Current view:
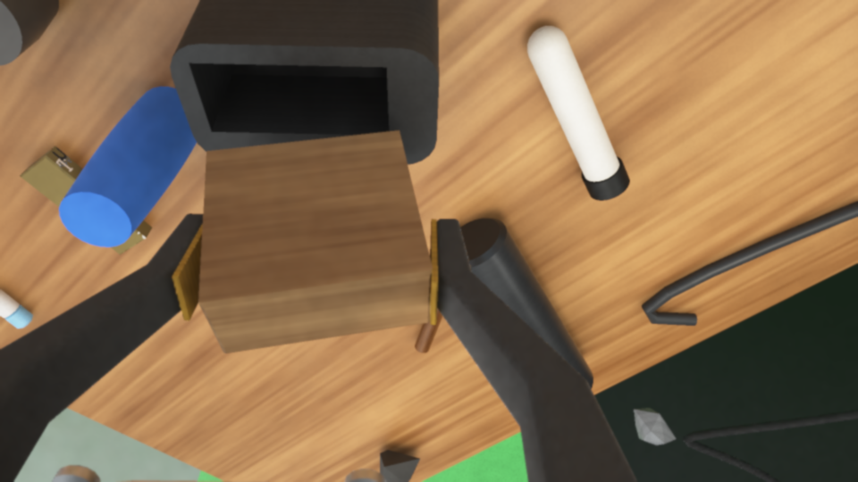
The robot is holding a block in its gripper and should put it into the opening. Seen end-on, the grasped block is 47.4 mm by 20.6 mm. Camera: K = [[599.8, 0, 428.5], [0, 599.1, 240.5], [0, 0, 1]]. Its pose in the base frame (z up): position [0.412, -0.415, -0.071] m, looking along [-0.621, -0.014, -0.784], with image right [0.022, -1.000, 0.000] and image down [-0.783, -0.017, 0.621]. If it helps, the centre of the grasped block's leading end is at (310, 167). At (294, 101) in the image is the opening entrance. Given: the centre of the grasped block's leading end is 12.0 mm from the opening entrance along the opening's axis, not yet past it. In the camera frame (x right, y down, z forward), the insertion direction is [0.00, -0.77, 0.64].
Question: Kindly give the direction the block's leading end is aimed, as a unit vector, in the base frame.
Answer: [0.22, 0.19, -0.96]
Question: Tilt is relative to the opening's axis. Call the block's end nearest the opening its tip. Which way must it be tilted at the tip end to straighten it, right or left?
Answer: right
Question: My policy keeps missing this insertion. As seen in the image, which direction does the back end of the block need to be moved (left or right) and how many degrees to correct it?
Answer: Left, 11.0 degrees
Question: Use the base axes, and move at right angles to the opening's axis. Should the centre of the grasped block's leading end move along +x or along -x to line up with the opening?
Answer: +x
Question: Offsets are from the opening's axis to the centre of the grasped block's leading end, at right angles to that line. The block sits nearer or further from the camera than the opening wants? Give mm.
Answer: Further, 10.5 mm.
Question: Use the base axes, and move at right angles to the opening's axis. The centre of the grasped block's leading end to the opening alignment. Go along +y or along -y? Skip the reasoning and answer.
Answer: +y
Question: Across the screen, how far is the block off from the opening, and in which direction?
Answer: 7.3 mm to the right
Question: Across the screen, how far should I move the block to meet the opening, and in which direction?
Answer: 7.3 mm to the left
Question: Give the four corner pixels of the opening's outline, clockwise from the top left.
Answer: (188, 63), (386, 67), (389, 135), (211, 132)
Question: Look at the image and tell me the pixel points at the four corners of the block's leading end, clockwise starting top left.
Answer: (211, 150), (395, 131), (396, 182), (229, 202)
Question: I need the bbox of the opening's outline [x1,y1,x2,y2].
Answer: [188, 63, 389, 135]
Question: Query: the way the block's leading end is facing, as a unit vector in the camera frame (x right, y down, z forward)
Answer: [-0.19, -0.77, 0.61]
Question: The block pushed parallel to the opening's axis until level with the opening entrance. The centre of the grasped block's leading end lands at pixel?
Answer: (315, 137)
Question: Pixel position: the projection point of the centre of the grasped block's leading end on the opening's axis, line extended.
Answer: (287, 131)
